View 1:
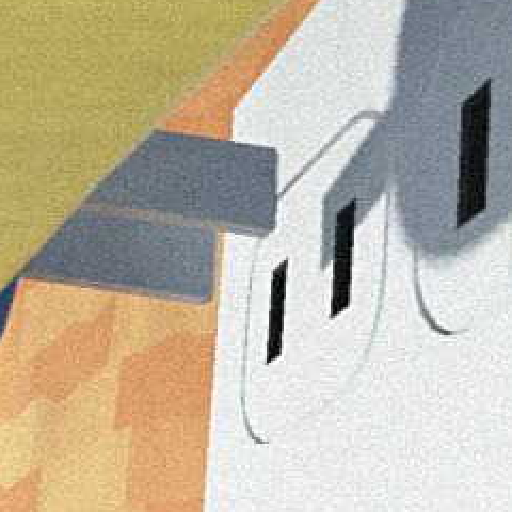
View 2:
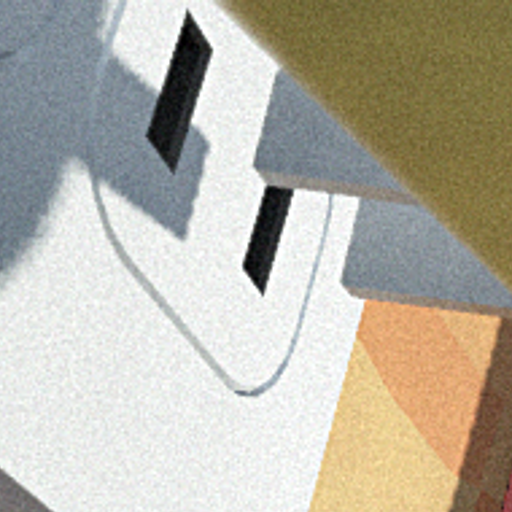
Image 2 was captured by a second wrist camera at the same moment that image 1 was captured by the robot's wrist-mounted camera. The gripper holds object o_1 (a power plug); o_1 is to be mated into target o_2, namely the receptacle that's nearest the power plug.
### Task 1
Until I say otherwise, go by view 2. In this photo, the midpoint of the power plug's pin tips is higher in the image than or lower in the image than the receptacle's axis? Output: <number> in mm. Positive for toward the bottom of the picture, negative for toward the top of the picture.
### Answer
0.7
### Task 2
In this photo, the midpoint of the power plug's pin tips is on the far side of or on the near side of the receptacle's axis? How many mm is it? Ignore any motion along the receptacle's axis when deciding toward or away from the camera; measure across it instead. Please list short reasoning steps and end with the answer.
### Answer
View 2: tip at [311, 186], receptacle at [227, 162]
View 1: tip at [243, 232], receptacle at [308, 286]
Let g be the gap along the axis, d the offset away from view 2's camera, and s the offset downward in view 2
s ≈ 0.7 mm
In view 2 it looks 4.2 mm out along the axis: 0.91 g + 0.43 d = 4.2
In view 1 it looks -3.3 mm across the axis (down is positive): 0.8 d - 0.6 s = -3.3
Solving: g = 6.3 mm, d = -3.6 mm
Answer: 3.6 mm to the near side
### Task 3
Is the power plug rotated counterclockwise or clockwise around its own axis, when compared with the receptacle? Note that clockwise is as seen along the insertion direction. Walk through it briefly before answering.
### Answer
Across its tip, its midline runs from [299, 237] to [324, 137]
Matched to the receptacle, that would run from [298, 235] to [325, 139]
So it's rolled about 4° counterclockwise
Answer: Counterclockwise
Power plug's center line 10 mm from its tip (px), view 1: [113, 212]
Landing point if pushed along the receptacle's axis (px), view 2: [197, 170]
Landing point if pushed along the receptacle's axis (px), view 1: [324, 244]
